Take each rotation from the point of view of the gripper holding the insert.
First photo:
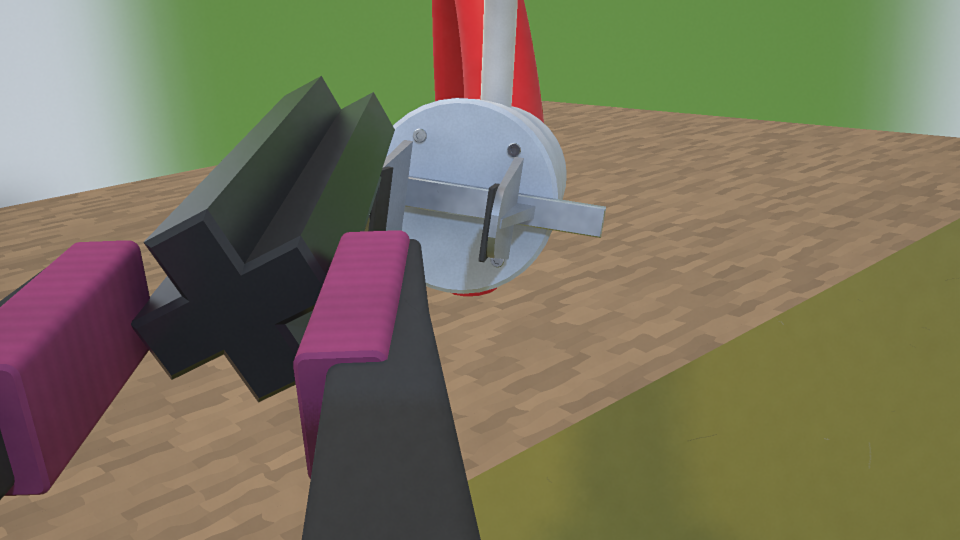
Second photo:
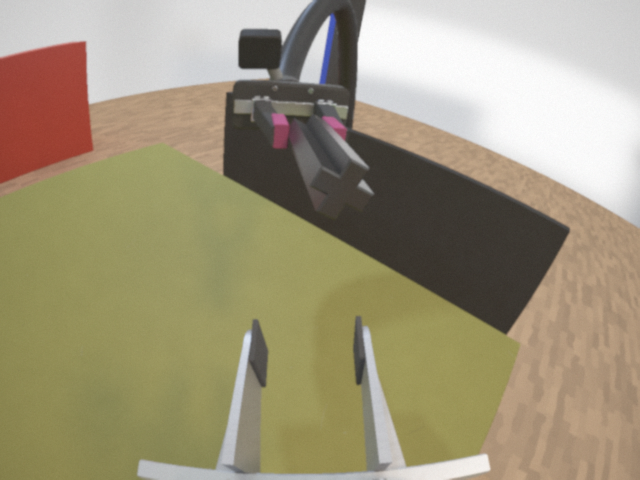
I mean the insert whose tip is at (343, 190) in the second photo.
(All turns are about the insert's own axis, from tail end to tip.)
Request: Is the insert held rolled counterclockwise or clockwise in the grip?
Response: counterclockwise
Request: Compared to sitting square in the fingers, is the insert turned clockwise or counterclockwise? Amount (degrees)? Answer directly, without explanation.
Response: counterclockwise, 25°
